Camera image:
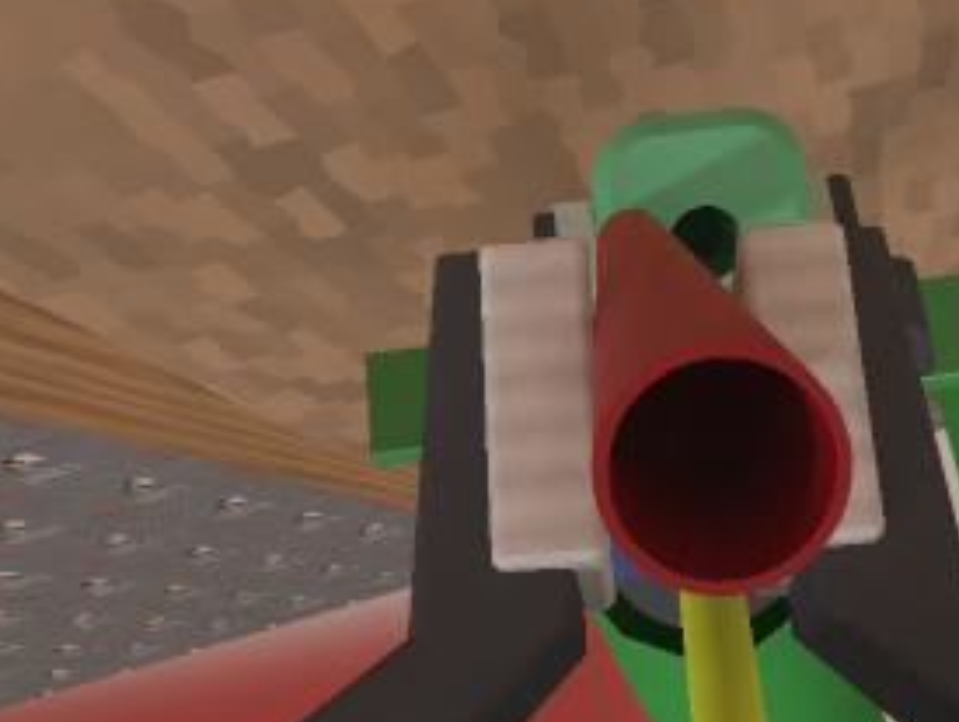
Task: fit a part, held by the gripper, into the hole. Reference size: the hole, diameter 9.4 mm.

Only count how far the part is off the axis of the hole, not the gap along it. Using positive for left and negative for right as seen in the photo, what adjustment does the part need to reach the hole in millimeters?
-9.4 mm
